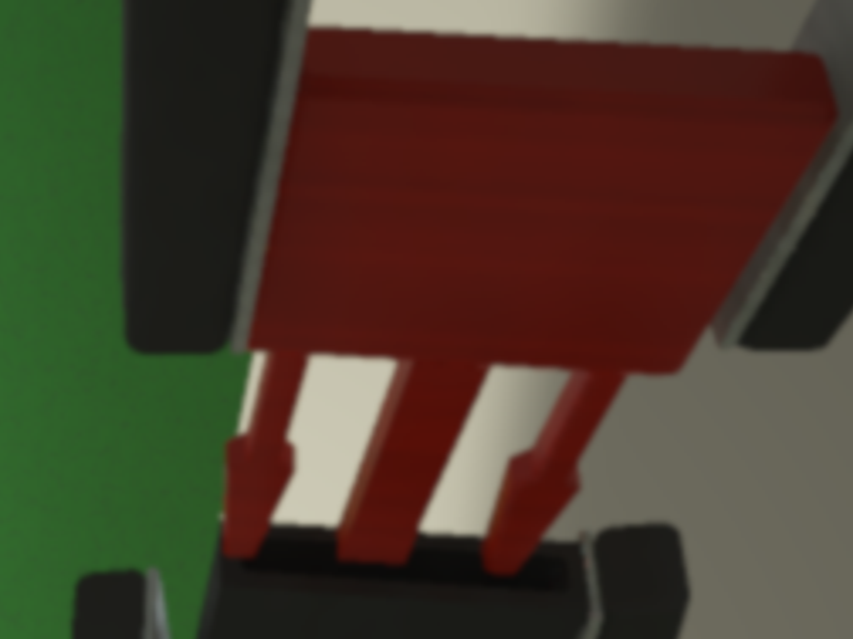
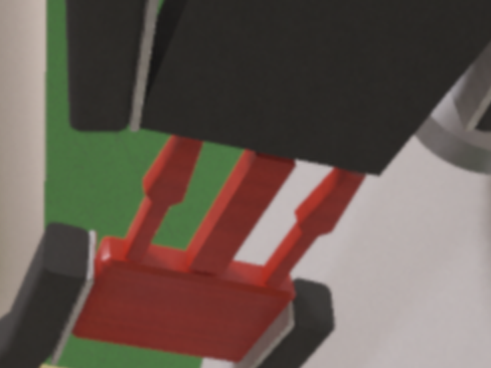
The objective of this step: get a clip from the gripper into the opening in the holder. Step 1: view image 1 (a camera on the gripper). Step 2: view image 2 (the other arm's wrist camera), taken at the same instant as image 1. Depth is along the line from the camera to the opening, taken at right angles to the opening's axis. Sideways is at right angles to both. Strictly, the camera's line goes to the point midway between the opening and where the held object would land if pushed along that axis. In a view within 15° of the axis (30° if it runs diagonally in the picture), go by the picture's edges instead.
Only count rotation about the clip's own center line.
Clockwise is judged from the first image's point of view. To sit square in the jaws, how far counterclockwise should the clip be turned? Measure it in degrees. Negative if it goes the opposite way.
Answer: 4
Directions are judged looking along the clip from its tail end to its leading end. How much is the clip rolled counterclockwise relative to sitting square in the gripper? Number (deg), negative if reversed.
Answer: -4
